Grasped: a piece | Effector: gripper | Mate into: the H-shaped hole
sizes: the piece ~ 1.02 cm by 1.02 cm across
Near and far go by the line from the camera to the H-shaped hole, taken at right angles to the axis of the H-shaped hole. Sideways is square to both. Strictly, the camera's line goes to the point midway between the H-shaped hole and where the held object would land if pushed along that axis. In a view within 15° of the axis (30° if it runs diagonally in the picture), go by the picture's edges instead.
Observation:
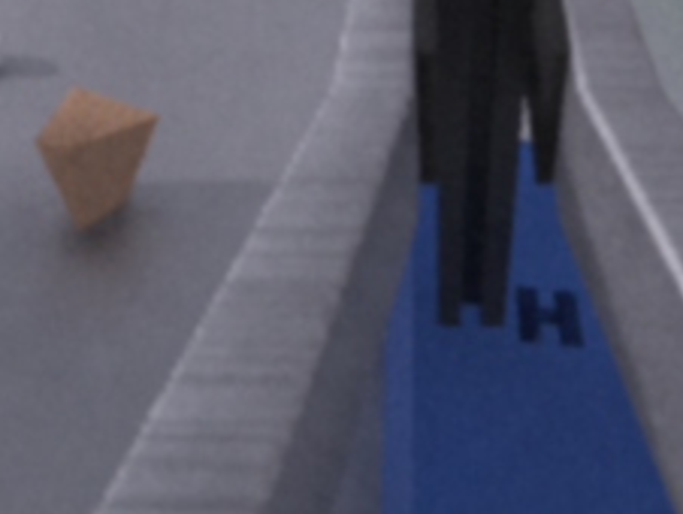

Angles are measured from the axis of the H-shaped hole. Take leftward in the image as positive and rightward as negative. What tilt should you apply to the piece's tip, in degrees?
9°
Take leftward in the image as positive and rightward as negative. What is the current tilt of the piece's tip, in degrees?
-9°
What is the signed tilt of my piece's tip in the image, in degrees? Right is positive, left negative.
9°
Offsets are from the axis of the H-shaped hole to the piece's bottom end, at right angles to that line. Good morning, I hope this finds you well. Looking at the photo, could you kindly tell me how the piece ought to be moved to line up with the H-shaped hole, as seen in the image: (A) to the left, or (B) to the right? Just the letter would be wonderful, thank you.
B
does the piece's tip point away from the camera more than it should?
yes
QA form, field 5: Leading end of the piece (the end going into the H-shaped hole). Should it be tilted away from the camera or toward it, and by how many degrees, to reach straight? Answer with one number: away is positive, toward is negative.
-5°
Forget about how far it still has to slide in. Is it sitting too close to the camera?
Yes
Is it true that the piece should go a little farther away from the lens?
Yes
